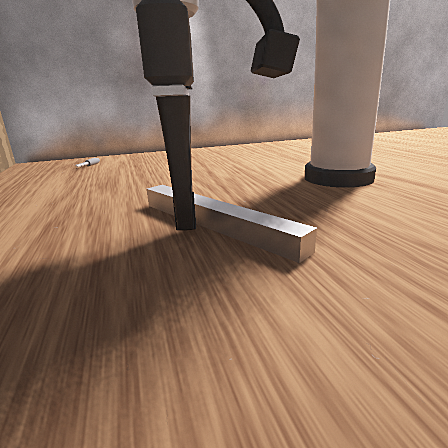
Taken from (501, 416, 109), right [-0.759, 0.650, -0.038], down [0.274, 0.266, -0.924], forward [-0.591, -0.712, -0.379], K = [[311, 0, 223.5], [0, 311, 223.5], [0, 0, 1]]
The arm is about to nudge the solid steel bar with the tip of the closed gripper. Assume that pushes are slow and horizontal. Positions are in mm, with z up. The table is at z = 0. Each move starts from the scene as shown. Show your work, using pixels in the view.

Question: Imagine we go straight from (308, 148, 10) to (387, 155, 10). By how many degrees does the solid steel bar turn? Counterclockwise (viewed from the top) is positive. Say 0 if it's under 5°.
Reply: Center of mass: (214, 214)
Path: (202, 195) to (138, 214)
Looking along the push, its line passes 55 mm right of the center of mass.
Pushing on the right turns it counterclockwise.
Answer: 33

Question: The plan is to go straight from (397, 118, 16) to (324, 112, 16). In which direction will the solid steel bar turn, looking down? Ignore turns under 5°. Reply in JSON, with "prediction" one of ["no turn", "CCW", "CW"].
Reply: Center of mass: (214, 214)
Path: (111, 202) to (171, 186)
Looking along the push, its line passes 93 mm left of the center of mass.
Pushing on the left turns it clockwise.
Answer: {"prediction": "CW"}
